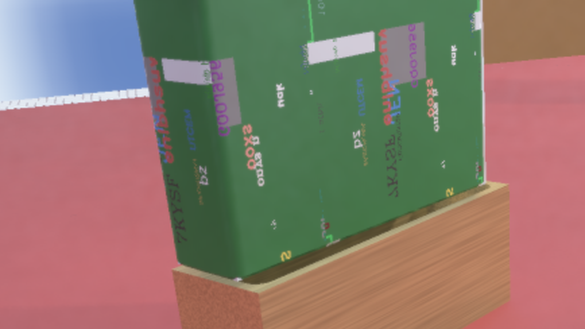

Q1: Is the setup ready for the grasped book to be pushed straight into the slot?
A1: Not yet. Shift the grasped book 3 mm to the right and 4 mm away from the viewer. Then guide it straight in.
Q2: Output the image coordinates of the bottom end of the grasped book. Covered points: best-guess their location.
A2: x=346, y=219
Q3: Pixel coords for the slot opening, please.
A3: x=358, y=222
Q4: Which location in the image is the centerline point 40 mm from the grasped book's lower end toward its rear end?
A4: x=331, y=46
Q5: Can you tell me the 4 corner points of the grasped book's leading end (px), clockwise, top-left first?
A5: x=175, y=264, x=427, y=174, x=485, y=183, x=235, y=282
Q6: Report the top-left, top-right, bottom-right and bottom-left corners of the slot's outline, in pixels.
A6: x=188, y=267, x=430, y=175, x=495, y=185, x=258, y=286
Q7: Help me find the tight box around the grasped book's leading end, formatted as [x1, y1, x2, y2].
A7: [175, 174, 485, 282]
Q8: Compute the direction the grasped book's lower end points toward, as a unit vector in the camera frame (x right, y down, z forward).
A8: [0.05, 0.90, 0.44]
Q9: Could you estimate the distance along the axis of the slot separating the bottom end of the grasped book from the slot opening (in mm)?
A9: 2 mm
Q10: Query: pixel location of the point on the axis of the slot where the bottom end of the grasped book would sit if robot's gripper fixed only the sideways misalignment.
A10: x=357, y=214
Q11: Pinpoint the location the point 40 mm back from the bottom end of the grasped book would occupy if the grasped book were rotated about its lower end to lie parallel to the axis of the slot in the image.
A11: x=331, y=46
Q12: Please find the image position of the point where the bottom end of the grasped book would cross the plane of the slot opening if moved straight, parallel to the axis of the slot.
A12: x=346, y=227
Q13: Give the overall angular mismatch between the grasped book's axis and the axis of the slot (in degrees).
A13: 0°
